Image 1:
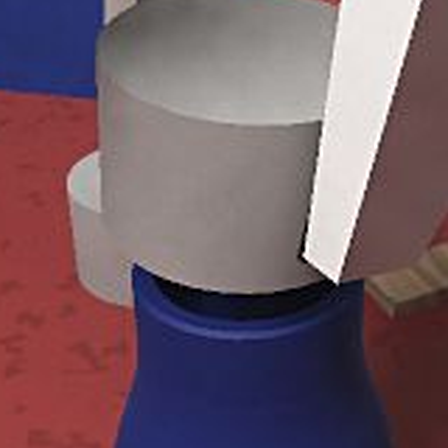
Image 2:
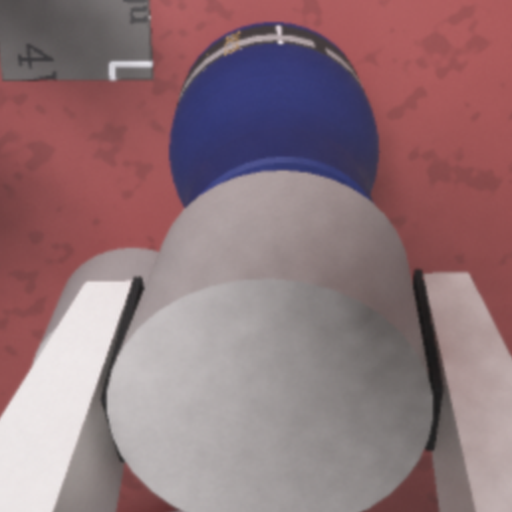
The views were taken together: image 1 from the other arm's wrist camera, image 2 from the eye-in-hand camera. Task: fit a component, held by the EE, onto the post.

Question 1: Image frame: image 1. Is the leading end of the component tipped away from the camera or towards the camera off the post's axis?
away
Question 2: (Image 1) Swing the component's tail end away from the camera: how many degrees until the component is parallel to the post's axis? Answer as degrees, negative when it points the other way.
4
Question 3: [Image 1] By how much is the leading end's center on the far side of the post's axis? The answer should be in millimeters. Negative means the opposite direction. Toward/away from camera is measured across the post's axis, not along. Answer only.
-0.7
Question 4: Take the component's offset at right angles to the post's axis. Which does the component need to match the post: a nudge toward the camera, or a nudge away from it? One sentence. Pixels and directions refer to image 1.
It needs a nudge away from the camera.
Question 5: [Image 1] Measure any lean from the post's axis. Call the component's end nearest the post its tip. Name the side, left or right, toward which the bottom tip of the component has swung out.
left
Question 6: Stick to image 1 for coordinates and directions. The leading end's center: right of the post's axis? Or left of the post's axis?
left
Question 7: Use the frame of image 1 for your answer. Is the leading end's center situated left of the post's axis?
yes
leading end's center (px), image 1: (241, 207)
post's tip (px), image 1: (249, 263)
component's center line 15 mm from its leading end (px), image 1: (245, 118)
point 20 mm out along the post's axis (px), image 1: (245, 146)
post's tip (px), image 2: (282, 250)
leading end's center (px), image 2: (283, 282)
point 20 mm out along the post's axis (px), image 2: (287, 329)
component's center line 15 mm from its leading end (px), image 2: (277, 351)
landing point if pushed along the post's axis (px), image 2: (281, 245)
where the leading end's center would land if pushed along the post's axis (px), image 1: (243, 266)
